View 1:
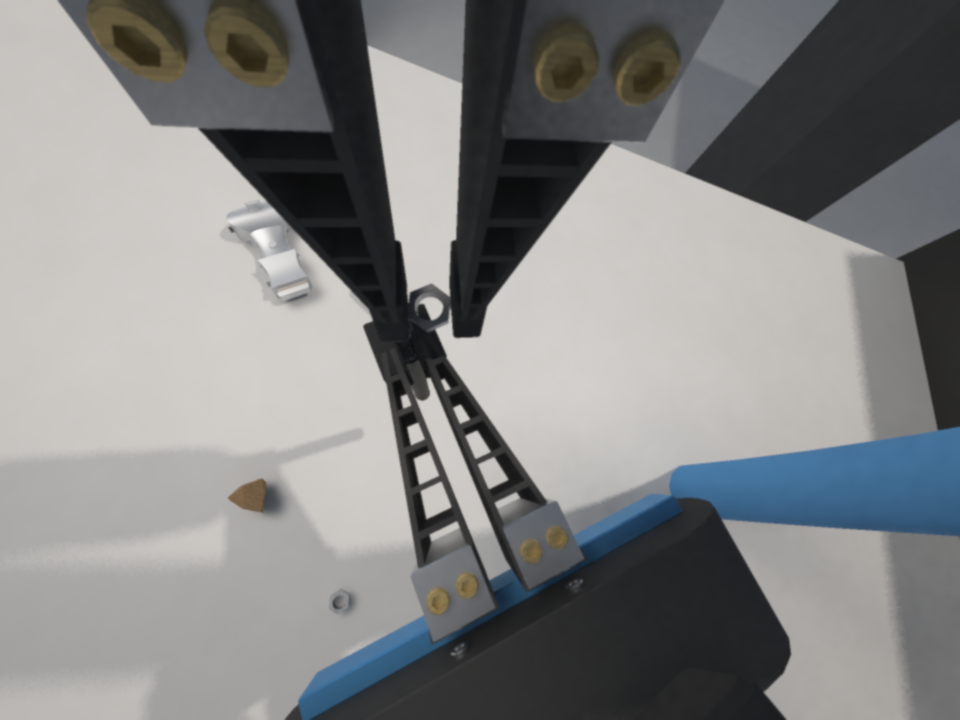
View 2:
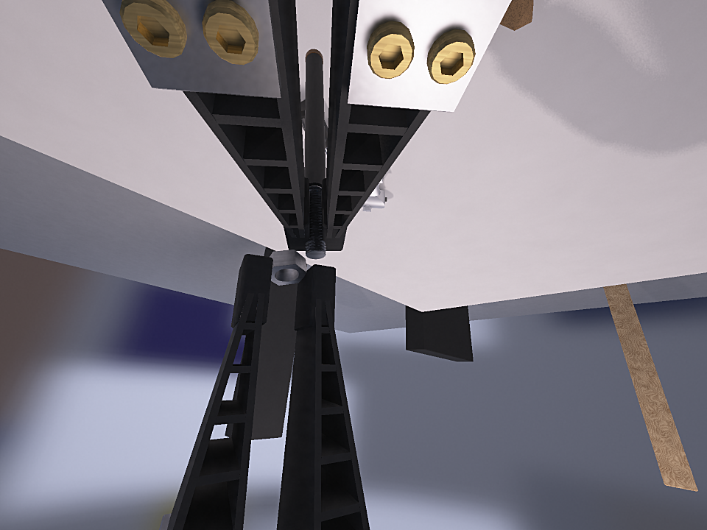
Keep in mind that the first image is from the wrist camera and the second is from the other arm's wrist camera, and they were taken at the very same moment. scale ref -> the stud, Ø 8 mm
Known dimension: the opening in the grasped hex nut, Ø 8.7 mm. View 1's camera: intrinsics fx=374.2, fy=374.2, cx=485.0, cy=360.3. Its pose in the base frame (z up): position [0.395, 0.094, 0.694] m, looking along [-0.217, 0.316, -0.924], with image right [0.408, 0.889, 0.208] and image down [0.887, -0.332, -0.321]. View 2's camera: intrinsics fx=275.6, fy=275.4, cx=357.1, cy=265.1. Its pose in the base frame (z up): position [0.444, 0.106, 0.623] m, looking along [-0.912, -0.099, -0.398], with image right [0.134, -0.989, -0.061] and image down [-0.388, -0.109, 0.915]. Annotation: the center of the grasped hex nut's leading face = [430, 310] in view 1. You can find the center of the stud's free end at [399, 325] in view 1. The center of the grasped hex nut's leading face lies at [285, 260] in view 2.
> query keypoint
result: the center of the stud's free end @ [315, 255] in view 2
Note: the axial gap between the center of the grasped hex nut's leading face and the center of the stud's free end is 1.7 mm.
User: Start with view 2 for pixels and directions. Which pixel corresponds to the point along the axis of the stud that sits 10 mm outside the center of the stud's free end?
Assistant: [315, 279]
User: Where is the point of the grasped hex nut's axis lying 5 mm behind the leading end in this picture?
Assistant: [286, 271]
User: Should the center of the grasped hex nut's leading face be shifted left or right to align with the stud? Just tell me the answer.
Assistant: Right
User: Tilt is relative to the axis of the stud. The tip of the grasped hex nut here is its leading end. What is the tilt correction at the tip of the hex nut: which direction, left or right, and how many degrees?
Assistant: Right, 6.1°
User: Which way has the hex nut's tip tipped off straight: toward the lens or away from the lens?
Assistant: Away from the lens, by 11.5°.
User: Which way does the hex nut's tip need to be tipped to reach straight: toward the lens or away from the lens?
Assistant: Toward the lens, by 11.5°.
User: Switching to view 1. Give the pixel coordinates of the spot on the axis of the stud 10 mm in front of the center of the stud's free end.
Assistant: [395, 314]
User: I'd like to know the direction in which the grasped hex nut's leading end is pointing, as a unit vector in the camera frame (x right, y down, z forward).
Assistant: [-0.07, 0.04, 1.00]
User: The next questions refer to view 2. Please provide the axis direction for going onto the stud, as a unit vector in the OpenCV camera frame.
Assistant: [-0.07, -0.92, 0.40]
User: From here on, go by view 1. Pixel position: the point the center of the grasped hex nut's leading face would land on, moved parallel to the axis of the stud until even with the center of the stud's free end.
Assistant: [430, 312]
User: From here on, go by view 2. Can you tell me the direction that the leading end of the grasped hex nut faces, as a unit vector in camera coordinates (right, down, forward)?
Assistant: [-0.21, -0.81, 0.54]
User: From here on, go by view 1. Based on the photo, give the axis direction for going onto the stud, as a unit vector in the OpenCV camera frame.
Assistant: [-0.10, 0.26, 0.96]
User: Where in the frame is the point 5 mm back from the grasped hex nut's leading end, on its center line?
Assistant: [429, 307]
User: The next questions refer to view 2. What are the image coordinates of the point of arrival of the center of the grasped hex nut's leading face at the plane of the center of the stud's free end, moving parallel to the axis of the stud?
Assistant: [285, 256]
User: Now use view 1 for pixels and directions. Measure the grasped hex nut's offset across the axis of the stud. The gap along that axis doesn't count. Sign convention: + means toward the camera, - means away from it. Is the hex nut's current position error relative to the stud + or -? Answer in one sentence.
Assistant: The error is -.
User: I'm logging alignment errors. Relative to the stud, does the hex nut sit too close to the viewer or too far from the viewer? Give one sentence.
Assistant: It sits too far from the viewer.
